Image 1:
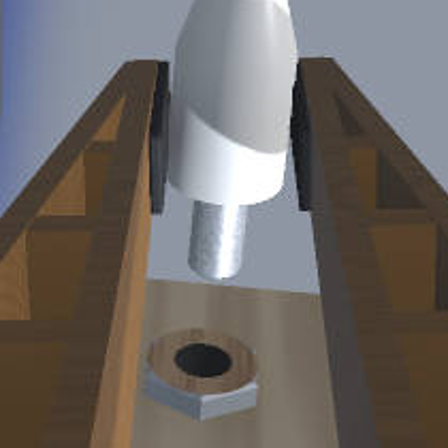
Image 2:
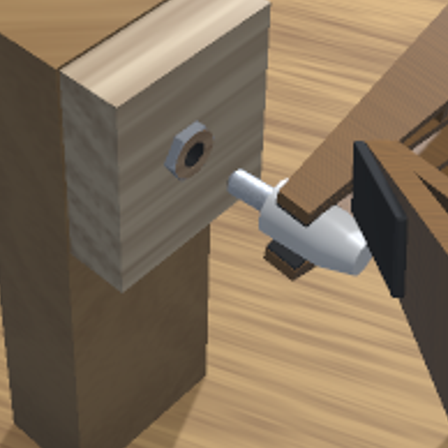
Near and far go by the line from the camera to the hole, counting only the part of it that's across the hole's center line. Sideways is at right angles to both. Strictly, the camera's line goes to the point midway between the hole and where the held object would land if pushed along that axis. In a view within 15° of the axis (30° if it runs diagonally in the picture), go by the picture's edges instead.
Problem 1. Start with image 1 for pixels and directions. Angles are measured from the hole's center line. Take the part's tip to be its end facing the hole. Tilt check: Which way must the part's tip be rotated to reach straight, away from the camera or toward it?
The tip must be rotated 3° toward the camera.

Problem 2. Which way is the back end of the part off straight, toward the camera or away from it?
Toward the camera, by 3°.

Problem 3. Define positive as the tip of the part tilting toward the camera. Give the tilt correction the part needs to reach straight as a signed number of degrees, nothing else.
3
